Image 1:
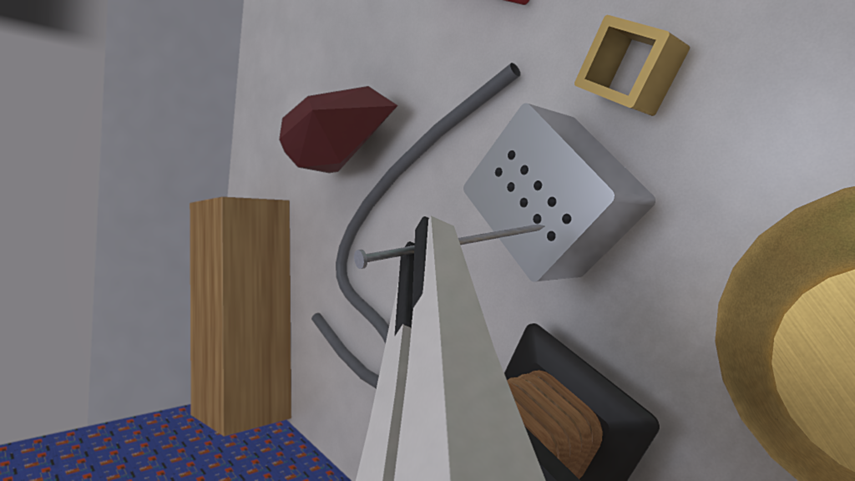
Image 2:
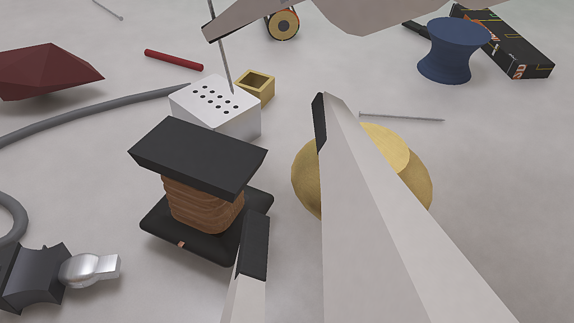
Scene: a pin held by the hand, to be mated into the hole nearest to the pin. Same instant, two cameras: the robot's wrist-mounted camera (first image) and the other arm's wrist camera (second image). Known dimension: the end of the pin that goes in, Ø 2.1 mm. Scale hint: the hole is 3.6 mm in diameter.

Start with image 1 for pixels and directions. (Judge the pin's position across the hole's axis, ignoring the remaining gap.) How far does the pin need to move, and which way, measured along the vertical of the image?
3 mm toward the top
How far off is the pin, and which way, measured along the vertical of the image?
3 mm toward the bottom
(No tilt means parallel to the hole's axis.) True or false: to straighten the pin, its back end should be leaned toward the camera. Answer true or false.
true
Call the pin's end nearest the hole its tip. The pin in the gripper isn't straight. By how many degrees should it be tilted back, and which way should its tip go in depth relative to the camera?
6.5°, tip away from the camera
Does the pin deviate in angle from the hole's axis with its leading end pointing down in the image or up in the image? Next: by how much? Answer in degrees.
Up, 7.8°
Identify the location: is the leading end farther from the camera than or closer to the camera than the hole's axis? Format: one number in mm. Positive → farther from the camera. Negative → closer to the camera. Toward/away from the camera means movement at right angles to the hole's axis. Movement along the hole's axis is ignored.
1
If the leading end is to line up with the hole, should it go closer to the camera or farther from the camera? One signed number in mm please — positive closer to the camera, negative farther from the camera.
1
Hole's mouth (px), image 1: (566, 218)
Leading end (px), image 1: (544, 226)
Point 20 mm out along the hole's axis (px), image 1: (531, 217)
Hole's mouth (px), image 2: (235, 107)
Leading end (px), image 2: (233, 94)
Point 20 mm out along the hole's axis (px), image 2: (233, 81)
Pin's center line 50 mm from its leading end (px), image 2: (215, 24)
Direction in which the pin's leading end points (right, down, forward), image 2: [0.07, 0.61, 0.79]
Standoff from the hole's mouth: 12 mm
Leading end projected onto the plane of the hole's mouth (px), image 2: (234, 109)
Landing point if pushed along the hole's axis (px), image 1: (564, 226)
